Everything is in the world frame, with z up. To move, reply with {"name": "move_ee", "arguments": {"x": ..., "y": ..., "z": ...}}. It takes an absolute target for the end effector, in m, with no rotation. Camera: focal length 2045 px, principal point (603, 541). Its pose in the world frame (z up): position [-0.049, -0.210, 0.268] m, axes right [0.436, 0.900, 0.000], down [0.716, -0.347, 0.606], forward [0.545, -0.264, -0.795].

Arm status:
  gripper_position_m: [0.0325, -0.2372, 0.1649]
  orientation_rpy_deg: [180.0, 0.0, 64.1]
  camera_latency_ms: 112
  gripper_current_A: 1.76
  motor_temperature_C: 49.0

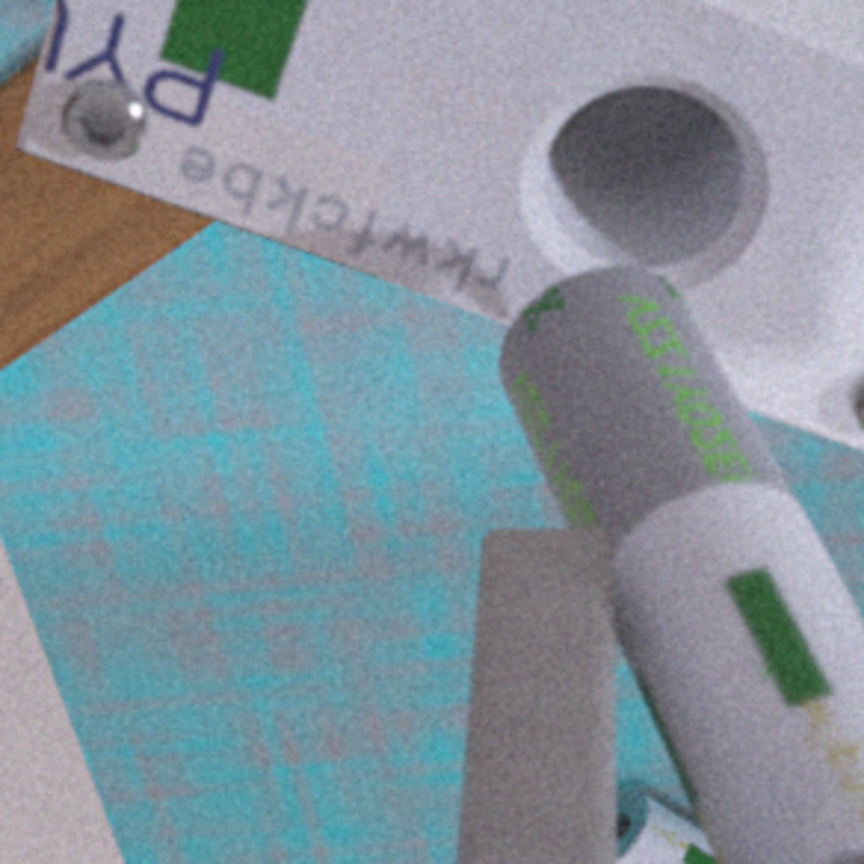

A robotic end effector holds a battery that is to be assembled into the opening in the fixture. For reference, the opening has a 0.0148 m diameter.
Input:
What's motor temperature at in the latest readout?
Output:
49.0 C

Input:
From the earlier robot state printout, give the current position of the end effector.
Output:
[0.0325, -0.2372, 0.1649]
